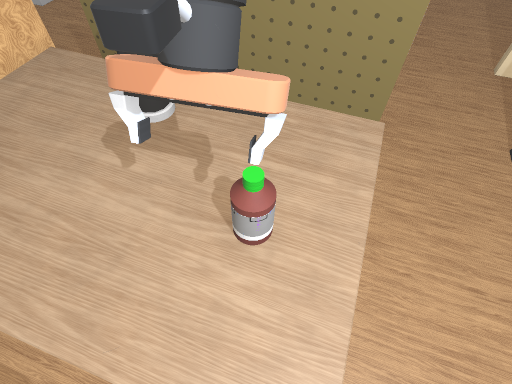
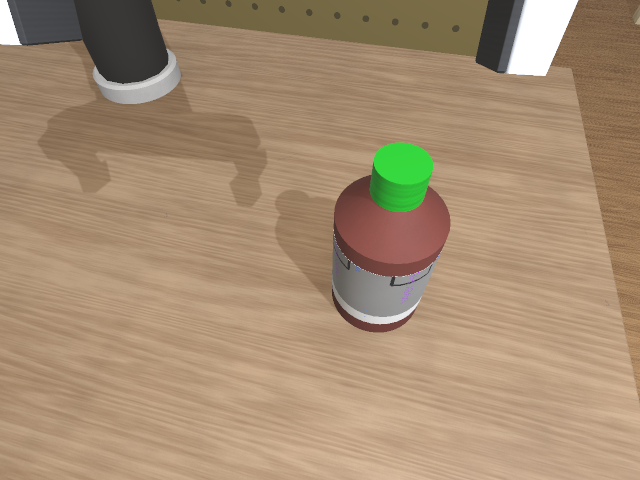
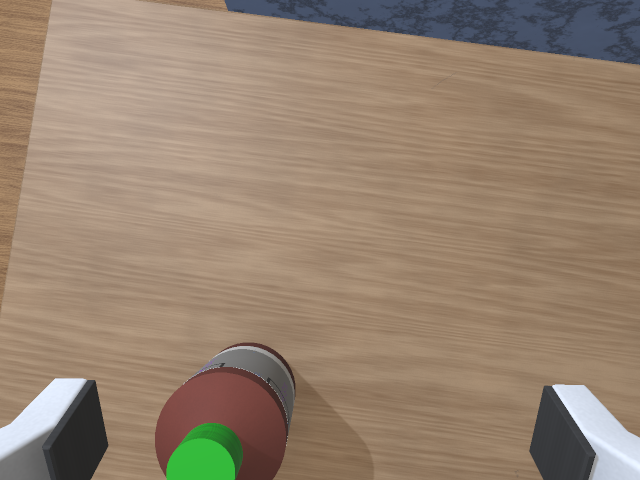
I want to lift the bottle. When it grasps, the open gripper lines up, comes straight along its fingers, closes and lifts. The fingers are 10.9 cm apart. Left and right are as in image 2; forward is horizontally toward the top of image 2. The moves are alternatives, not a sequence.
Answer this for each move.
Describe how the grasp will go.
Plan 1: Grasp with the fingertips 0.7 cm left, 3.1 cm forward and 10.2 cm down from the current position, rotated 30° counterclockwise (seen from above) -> A finger hits the bottle on the way in.
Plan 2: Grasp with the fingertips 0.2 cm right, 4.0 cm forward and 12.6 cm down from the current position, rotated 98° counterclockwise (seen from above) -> The fingers miss it, and close on air.
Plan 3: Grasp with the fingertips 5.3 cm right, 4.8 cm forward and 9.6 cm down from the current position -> It's held firmly, and lifts cleanly.
